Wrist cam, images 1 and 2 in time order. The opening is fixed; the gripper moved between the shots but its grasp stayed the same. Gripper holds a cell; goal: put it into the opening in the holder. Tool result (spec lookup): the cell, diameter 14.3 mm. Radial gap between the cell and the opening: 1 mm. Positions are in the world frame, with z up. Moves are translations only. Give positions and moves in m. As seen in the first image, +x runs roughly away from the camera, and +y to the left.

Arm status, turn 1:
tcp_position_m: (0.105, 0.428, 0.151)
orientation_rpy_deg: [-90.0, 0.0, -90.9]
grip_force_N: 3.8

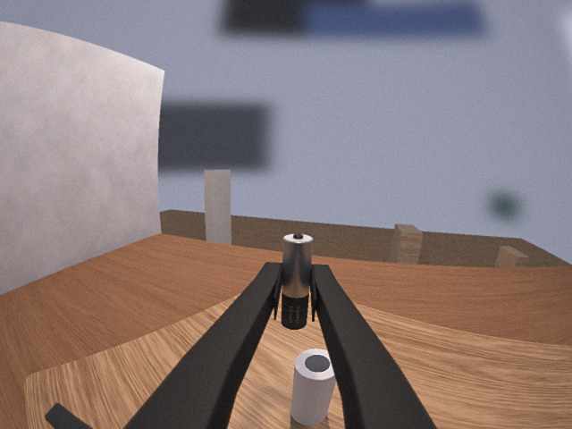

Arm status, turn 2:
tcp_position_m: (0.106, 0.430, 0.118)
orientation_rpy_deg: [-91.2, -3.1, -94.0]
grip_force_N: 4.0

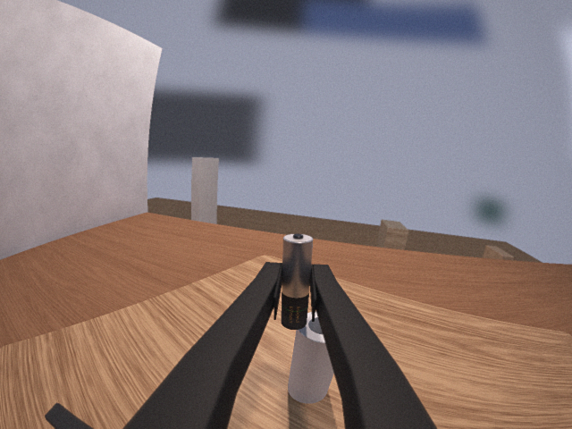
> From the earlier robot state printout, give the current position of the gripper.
(0.106, 0.430, 0.118)
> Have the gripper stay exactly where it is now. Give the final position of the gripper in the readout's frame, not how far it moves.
(0.106, 0.430, 0.118)
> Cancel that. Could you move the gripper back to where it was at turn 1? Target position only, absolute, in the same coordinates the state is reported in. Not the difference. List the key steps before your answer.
Now at (0.106, 0.430, 0.118)
Move by (-0.001, -0.002, 0.033)
x: 0.106 - 0.001 = 0.105
y: 0.430 - 0.002 = 0.428
z: 0.118 + 0.033 = 0.151
Answer: (0.105, 0.428, 0.151)
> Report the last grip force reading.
4.0 N
